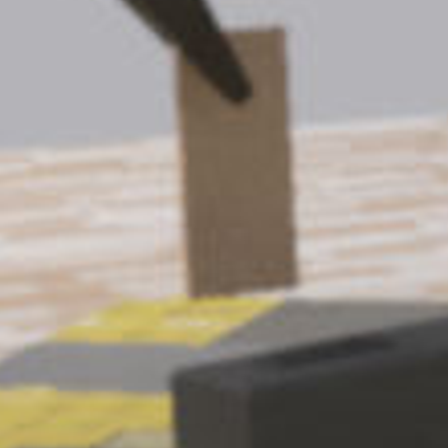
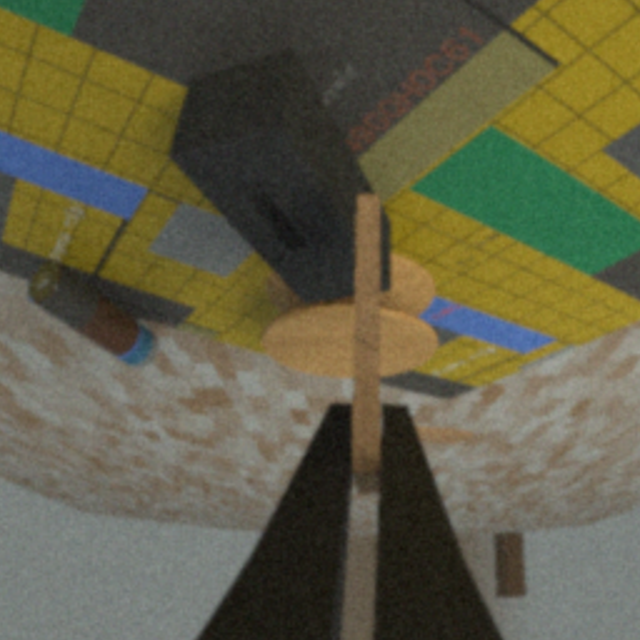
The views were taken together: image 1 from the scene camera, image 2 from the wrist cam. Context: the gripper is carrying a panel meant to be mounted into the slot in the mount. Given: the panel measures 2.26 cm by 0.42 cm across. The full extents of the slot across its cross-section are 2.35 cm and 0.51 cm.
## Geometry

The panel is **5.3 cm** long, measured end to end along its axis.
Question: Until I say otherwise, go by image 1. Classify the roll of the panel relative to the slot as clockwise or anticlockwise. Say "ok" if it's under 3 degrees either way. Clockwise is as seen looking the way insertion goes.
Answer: clockwise
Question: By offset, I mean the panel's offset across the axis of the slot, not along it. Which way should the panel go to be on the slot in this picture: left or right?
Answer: right
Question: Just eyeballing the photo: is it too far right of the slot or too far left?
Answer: It's too far left.
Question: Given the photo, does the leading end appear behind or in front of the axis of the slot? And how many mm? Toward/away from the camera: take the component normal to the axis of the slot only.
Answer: behind, 17.7 mm
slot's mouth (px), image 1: (323, 345)
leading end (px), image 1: (242, 293)
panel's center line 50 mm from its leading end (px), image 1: (229, 44)
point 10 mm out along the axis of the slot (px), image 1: (321, 294)
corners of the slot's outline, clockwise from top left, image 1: (265, 353), (364, 334), (380, 338), (281, 357)
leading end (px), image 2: (369, 227)
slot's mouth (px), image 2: (278, 224)
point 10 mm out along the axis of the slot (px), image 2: (274, 261)
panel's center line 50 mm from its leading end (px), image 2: (367, 469)
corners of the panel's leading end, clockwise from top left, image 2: (357, 194), (379, 194), (380, 255), (361, 255)
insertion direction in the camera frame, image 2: [0.00, -0.83, 0.55]
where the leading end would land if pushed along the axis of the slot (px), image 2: (369, 197)
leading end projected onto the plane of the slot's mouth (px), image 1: (244, 332)
